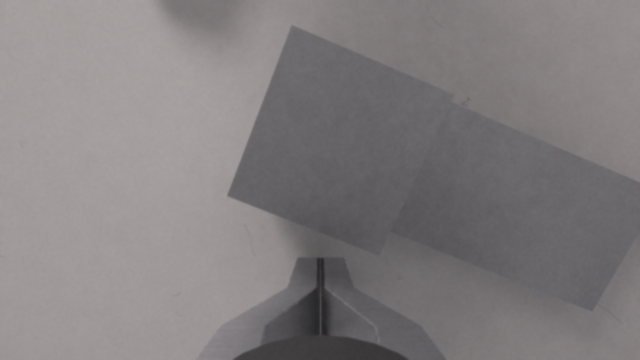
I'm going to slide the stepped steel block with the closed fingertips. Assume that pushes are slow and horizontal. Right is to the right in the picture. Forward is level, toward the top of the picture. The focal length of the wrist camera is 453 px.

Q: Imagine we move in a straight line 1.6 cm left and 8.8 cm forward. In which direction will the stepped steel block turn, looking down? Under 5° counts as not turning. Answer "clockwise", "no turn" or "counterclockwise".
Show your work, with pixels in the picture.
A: The push goes from [320, 284] to [265, 9].
In the picture, it goes mostly up.
The center of mass is at [402, 162]. Projected to the push's height, it's at [397, 157].
The push's line passes left of the center of mass.
Pushing up, left of the center of mass, turns it clockwise.
Answer: clockwise
